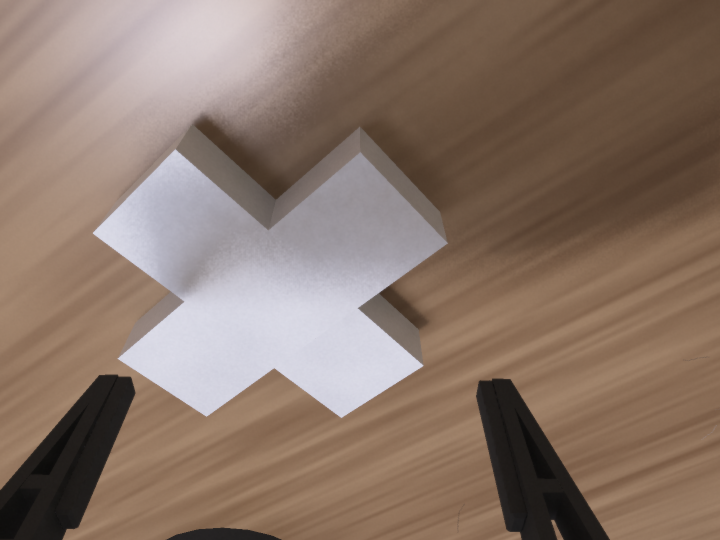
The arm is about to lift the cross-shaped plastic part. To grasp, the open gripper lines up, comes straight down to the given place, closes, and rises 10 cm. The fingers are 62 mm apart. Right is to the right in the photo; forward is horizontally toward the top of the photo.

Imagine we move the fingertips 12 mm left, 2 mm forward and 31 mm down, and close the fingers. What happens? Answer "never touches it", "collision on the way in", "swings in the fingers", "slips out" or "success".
success

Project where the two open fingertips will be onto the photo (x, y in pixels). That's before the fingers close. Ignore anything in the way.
(121, 278) and (400, 281)

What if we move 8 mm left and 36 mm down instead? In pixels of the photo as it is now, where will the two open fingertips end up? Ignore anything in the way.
(148, 270) and (415, 274)

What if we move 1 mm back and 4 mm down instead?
(143, 370) and (472, 374)

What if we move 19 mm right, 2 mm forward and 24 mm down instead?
(257, 293) and (546, 297)
